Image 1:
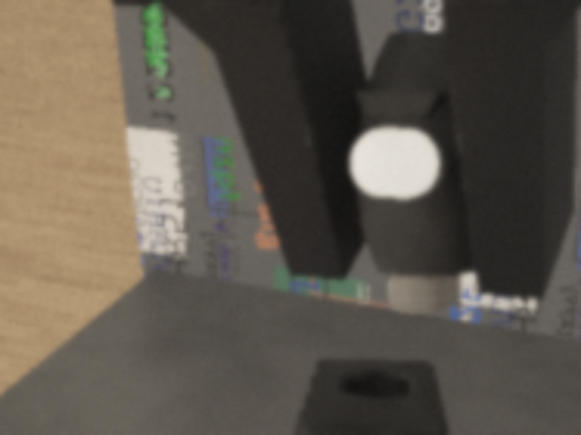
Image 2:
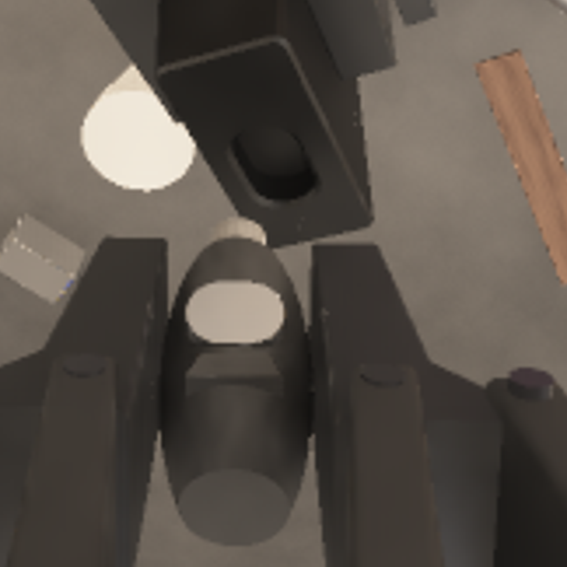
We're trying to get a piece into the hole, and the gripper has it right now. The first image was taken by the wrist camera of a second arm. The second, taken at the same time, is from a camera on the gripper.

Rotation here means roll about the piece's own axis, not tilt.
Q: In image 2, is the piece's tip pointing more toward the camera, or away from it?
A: away
